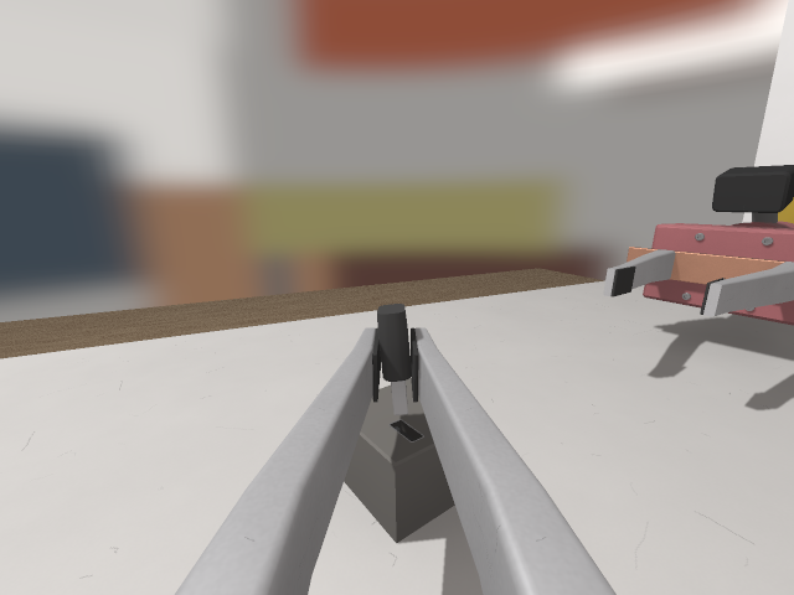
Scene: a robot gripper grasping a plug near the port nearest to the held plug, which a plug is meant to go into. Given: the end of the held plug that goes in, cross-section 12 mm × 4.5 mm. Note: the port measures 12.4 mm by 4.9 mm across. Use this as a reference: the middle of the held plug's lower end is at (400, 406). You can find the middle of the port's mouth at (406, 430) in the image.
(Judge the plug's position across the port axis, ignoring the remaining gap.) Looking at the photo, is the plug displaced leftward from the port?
Yes

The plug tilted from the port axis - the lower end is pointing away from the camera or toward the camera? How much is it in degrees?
4° toward

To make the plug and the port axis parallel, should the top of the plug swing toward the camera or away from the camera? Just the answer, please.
toward

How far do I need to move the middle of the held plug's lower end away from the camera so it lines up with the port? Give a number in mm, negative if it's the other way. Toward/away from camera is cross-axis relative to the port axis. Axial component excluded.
-0.3

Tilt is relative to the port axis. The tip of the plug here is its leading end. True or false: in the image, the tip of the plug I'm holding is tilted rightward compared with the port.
True

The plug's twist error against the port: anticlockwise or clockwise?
The twist error is clockwise.

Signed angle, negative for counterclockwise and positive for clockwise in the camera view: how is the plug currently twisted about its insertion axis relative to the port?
36°

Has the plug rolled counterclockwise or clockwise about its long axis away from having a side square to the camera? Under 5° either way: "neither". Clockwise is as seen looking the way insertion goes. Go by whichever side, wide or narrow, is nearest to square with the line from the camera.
neither

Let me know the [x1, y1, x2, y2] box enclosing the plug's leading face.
[394, 398, 408, 415]

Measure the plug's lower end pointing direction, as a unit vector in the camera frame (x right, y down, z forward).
[0.09, 0.98, 0.17]

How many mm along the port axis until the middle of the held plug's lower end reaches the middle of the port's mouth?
8.8 mm

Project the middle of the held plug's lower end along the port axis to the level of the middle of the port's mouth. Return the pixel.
(401, 430)

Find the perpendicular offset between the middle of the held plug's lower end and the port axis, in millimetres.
1.6

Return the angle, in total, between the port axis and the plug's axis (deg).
6
